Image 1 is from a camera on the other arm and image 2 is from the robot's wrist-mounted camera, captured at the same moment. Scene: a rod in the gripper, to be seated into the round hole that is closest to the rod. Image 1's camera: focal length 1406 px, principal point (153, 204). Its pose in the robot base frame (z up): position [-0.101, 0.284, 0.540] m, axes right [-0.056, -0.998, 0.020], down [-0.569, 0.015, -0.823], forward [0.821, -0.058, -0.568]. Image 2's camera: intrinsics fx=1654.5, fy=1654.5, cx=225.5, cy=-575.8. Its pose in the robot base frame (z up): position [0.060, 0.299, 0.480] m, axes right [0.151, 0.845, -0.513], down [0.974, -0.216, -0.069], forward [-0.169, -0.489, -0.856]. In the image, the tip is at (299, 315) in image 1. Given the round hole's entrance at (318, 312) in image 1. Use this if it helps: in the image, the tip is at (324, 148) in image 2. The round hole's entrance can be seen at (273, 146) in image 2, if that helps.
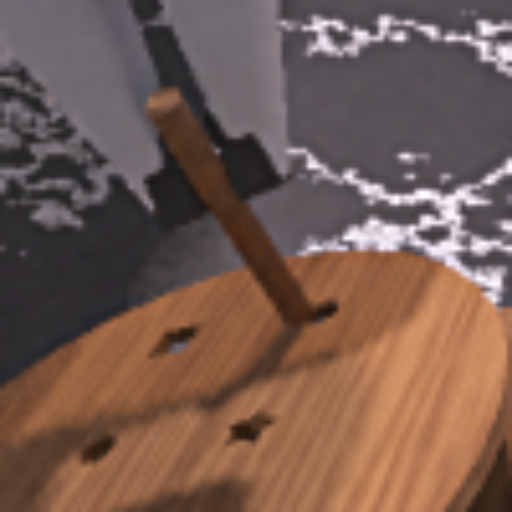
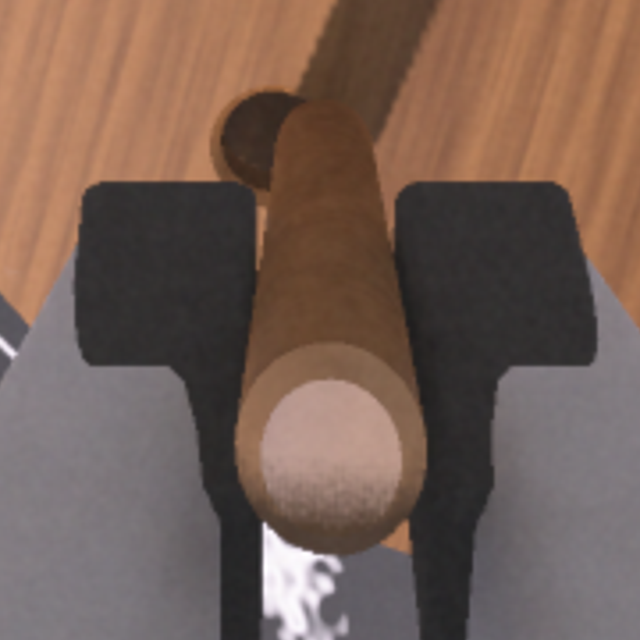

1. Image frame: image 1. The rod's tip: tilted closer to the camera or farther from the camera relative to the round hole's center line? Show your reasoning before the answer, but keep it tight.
If it were straight, the rod would be seen about 65° from end-on
It's seen about 47° from end-on
Its back end leans 65 - 47 = 18° closer to the camera, so its tip points farther from the camera
Answer: farther

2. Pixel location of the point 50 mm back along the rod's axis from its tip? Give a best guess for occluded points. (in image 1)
(169, 112)

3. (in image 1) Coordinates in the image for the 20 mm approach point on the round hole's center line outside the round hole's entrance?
(268, 216)

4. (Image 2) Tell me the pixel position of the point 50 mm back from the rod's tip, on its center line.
(330, 423)

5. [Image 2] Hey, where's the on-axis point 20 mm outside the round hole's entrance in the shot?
(280, 353)

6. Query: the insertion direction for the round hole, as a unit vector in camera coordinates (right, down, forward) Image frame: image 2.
[0.01, -0.08, 1.00]

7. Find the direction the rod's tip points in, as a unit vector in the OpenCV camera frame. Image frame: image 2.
[0.05, 0.24, 0.97]

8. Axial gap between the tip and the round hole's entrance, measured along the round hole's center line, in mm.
0.9 mm

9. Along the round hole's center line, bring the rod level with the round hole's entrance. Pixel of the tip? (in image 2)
(323, 141)

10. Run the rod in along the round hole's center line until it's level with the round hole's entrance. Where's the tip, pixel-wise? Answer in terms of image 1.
(301, 319)

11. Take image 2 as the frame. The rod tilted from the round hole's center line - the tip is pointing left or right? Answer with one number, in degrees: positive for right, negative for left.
1

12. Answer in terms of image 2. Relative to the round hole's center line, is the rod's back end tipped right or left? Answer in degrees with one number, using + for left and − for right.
1
